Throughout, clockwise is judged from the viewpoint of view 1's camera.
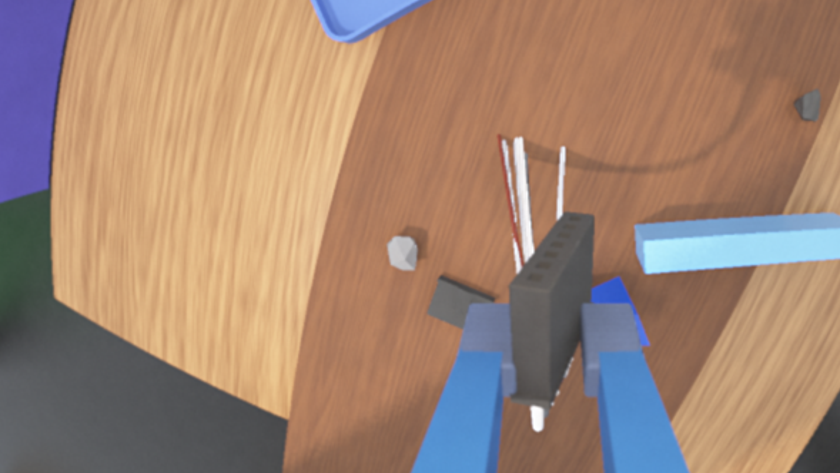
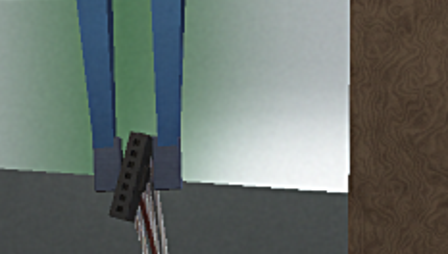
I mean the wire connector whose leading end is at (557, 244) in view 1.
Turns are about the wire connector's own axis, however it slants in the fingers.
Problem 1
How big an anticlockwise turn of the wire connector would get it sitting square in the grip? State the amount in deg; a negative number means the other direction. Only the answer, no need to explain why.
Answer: 16.6
